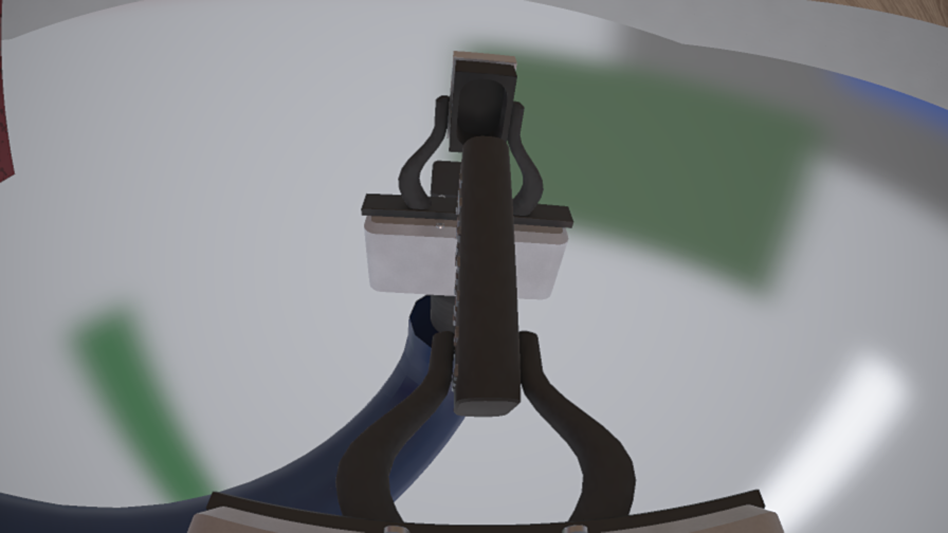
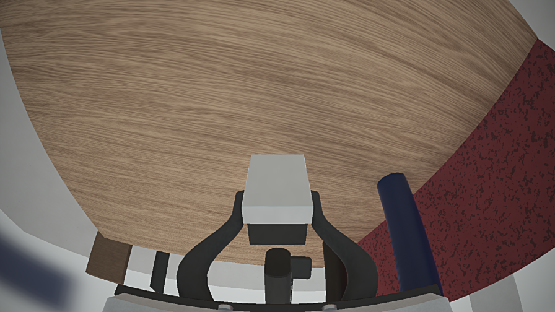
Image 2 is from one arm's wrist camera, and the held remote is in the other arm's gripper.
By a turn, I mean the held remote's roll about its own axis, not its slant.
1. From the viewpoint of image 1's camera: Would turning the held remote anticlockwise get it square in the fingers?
Yes
